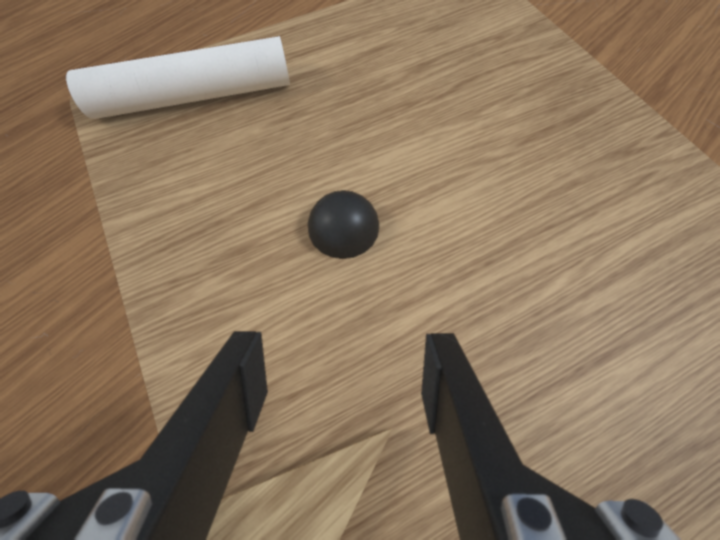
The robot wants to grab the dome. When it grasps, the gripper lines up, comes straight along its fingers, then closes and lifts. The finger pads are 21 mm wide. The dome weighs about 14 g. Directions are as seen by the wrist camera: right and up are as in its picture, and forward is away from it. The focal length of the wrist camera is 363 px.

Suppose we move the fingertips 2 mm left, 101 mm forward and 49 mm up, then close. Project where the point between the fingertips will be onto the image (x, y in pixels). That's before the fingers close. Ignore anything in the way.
(348, 231)

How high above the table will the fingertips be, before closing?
15 mm

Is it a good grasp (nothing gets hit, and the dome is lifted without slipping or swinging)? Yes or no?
No
